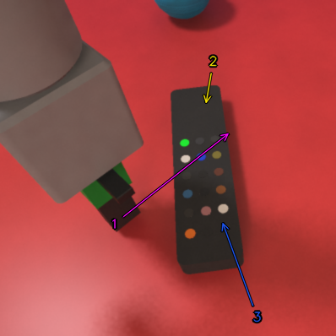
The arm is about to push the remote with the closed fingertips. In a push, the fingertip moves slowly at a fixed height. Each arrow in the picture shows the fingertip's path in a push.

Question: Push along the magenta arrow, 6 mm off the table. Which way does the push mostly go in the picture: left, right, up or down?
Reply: right

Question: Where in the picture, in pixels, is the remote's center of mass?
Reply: (203, 167)

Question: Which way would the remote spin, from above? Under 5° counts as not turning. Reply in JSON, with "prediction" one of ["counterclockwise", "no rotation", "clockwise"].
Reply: {"prediction": "clockwise"}
